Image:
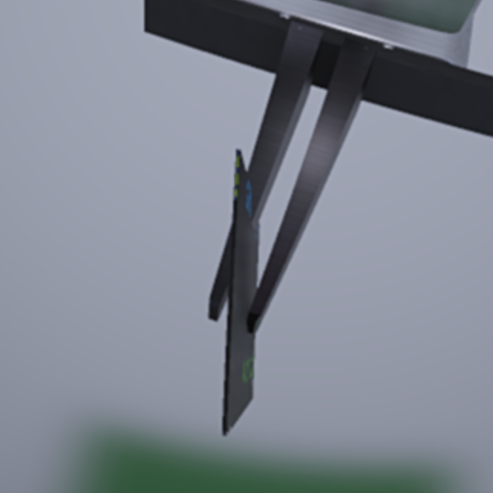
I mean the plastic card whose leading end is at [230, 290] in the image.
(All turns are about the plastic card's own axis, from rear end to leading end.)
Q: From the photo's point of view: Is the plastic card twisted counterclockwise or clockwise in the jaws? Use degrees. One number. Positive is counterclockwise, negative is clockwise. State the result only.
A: +16
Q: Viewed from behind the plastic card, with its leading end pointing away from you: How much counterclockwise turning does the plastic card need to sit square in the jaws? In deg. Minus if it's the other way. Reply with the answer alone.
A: +16
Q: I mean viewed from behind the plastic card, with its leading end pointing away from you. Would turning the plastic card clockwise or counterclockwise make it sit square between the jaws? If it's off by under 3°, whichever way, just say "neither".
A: Counterclockwise
